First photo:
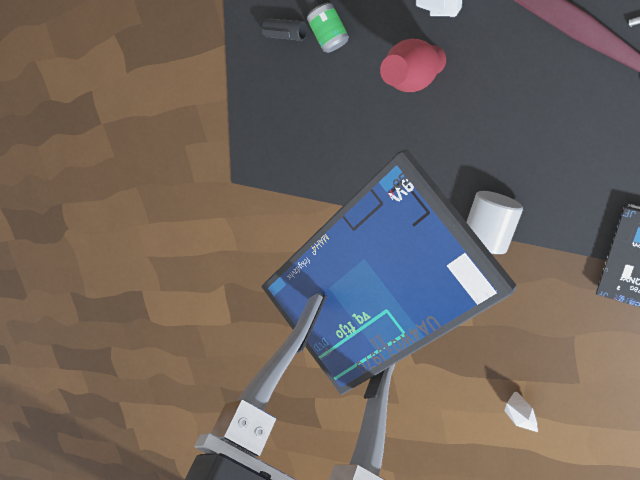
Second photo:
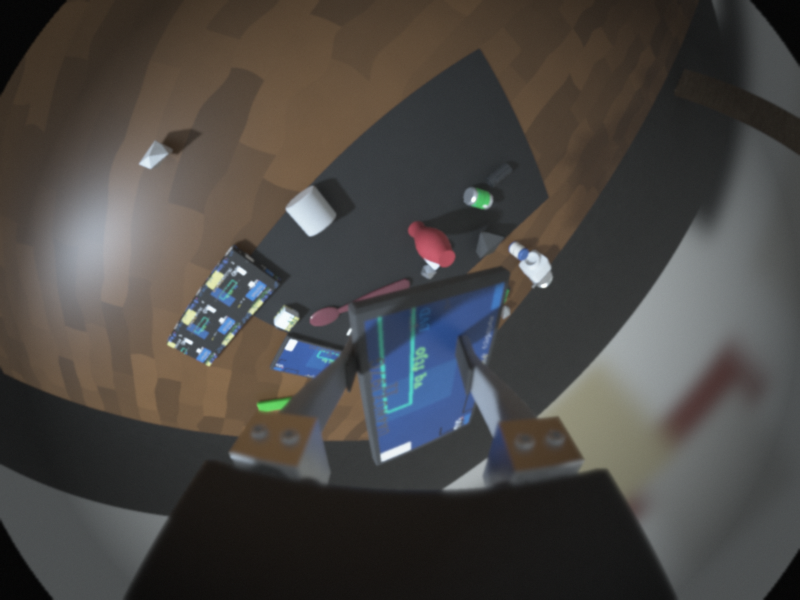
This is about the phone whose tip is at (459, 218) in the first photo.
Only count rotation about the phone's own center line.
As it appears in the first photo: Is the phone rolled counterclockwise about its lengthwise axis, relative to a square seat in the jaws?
No
